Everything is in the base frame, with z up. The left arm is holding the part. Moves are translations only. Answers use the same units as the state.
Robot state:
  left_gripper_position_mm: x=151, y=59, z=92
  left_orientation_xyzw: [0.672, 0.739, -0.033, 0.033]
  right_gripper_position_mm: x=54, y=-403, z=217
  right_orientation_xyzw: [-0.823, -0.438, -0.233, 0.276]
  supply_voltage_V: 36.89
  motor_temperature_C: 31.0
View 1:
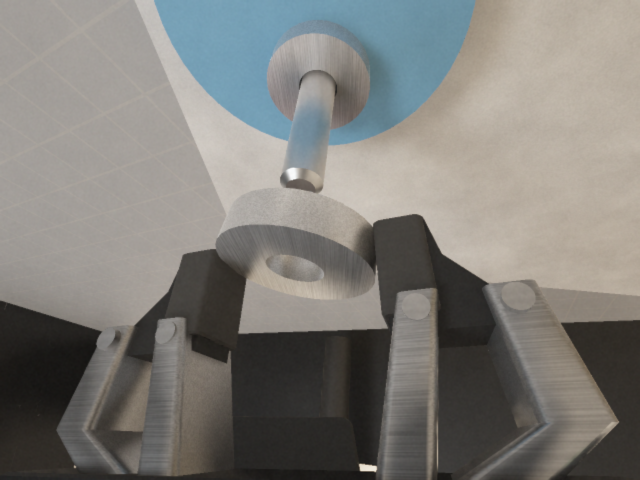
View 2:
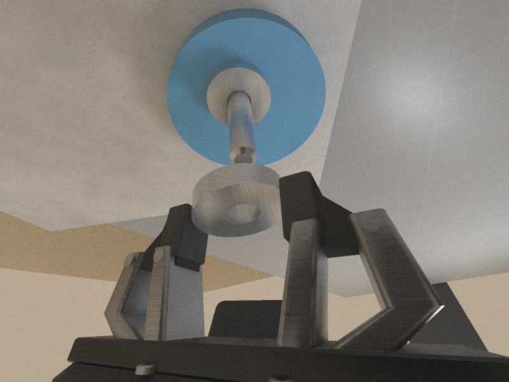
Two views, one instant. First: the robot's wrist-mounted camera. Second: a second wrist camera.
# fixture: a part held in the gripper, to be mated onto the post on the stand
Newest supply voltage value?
36.89 V

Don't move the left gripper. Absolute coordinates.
x=151, y=59, z=92

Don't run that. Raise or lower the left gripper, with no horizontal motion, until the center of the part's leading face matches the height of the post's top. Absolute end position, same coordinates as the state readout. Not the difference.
x=151, y=59, z=75
